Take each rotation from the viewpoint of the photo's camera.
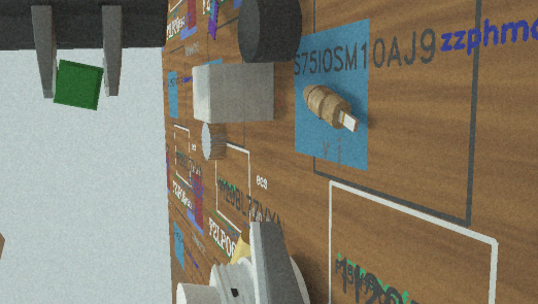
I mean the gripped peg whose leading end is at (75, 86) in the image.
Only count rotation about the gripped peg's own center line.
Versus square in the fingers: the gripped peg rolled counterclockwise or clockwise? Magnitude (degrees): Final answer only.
13.1 degrees clockwise
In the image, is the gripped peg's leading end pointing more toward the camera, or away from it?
toward
